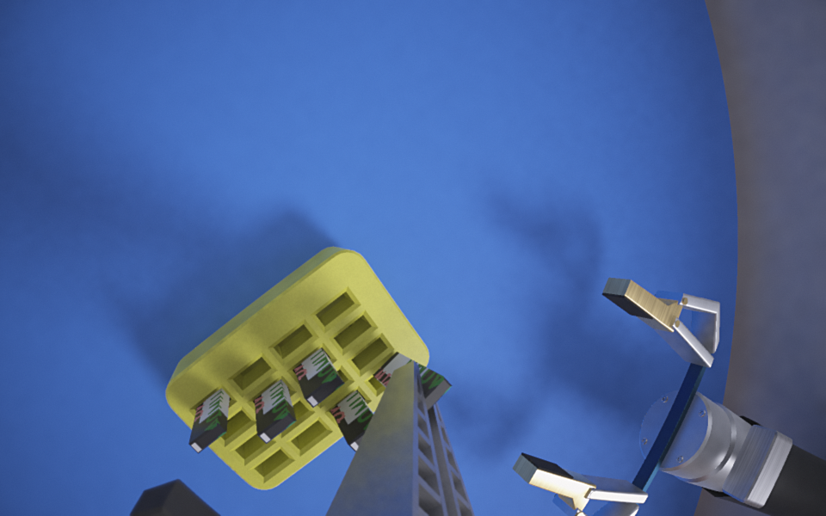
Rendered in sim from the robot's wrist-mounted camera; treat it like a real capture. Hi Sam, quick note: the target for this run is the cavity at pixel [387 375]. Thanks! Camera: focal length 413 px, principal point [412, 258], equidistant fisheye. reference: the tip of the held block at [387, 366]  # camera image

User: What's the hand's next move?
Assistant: Swing the held block's tail end 6° down in the image, pivoting on its leading end. Twist it 4° clockwise, as seen from its tail end. Move the held block 0.6 mm right and 5.7 mm down in the image. Then push it straight in.

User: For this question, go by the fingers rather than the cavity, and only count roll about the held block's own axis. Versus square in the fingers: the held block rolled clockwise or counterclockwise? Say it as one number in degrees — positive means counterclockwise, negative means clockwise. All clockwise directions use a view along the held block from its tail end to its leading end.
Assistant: 5

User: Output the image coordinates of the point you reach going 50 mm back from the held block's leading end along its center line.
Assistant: [429, 394]

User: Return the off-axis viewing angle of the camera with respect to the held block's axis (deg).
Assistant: 22°

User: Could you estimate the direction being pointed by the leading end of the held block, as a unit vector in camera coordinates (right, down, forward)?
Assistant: [-0.36, 0.03, 0.93]

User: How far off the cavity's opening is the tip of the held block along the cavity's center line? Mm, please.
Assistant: 2.8 mm

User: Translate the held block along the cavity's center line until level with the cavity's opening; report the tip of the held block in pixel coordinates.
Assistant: [386, 364]

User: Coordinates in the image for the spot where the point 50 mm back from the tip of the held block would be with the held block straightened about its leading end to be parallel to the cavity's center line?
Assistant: [431, 407]

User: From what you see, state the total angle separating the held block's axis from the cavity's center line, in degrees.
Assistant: 6°
